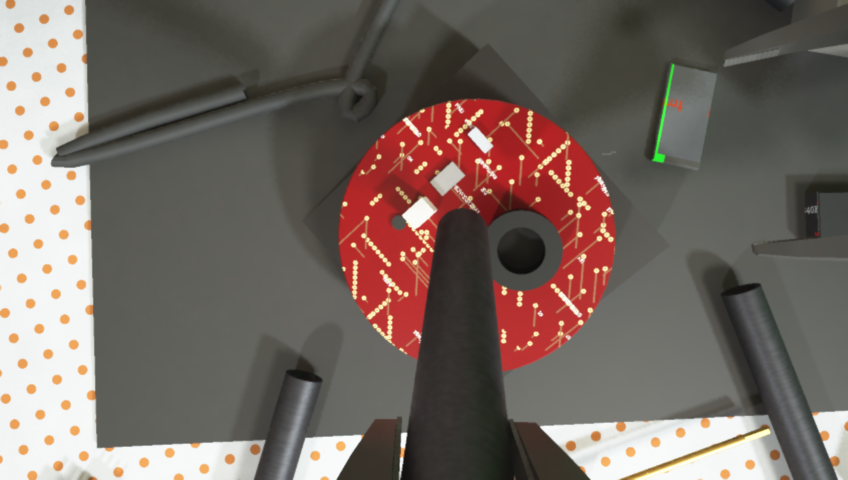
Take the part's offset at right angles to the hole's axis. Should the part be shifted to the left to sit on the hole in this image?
No

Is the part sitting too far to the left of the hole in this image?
Yes

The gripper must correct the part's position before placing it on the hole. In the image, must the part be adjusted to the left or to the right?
To the right

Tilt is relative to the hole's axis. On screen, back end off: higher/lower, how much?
Lower, 14°

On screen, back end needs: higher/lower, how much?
Higher, 14°

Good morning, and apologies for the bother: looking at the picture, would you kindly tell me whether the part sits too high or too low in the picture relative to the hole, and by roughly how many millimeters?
Too high, by 7.9 mm

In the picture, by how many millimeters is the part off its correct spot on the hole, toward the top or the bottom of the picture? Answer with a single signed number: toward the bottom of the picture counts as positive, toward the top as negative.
-7.9 mm

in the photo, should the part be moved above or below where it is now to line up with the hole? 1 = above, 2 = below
2

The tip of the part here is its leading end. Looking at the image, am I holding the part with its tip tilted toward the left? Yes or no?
Yes

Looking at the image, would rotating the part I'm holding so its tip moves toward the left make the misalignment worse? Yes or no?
Yes

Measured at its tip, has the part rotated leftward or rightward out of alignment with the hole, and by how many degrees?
Leftward, 5°
